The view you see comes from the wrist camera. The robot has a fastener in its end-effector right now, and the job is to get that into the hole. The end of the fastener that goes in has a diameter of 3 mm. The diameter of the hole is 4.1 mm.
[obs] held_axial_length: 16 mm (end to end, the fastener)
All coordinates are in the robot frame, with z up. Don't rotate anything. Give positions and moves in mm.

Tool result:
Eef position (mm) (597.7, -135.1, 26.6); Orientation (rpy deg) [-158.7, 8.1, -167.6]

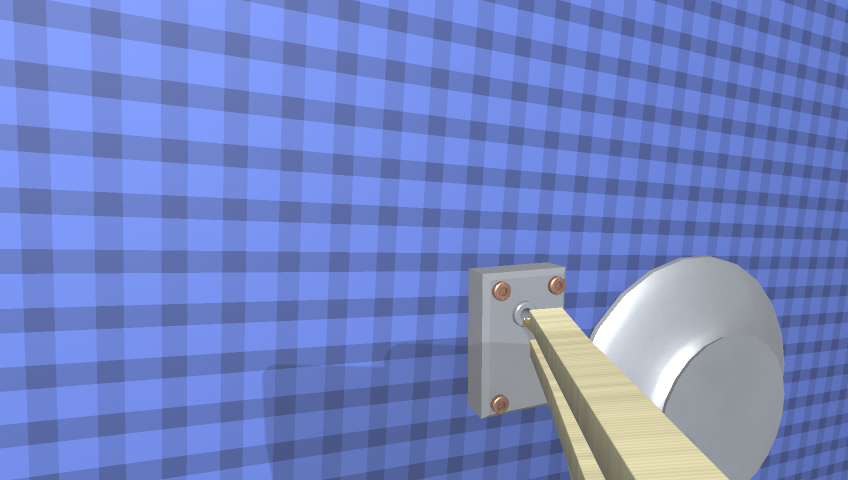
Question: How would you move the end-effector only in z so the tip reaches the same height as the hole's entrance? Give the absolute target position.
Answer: (597.7, -135.1, 22.0)
